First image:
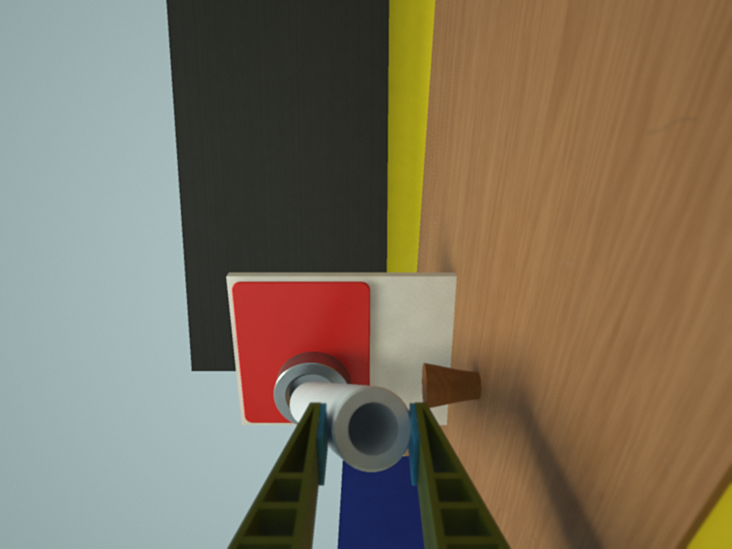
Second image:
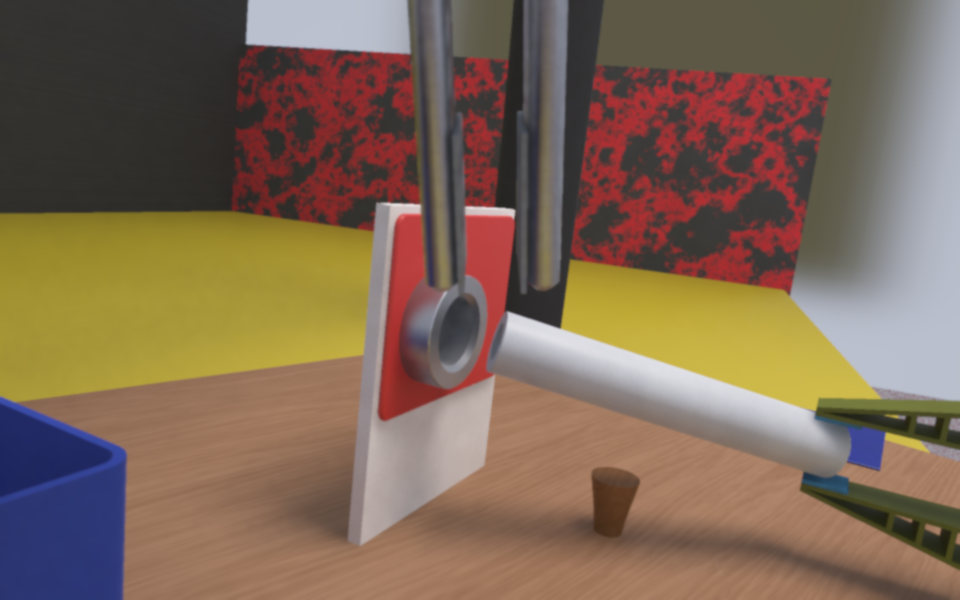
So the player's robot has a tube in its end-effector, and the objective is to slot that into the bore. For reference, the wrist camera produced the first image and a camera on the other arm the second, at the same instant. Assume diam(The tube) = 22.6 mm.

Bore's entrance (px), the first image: (312, 396)
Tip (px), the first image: (312, 403)
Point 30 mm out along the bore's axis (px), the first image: (306, 432)
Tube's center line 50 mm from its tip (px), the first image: (326, 409)
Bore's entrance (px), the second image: (460, 332)
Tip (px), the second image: (496, 341)
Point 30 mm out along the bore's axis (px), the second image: (536, 350)
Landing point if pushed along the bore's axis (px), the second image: (465, 334)
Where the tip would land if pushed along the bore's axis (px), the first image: (314, 389)
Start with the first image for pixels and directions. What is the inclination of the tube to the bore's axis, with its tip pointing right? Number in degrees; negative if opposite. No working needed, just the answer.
-7
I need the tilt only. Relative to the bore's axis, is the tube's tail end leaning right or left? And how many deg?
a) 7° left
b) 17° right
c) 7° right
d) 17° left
c
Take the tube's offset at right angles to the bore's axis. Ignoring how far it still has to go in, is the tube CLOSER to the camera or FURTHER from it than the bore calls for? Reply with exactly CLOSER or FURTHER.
CLOSER
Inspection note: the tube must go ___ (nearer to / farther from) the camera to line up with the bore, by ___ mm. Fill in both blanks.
Farther from, 4.6 mm
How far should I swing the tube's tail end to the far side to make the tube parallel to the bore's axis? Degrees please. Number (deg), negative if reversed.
34
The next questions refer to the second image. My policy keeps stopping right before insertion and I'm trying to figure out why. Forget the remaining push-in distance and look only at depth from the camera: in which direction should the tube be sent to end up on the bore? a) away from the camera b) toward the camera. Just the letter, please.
b
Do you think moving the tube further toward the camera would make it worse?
No
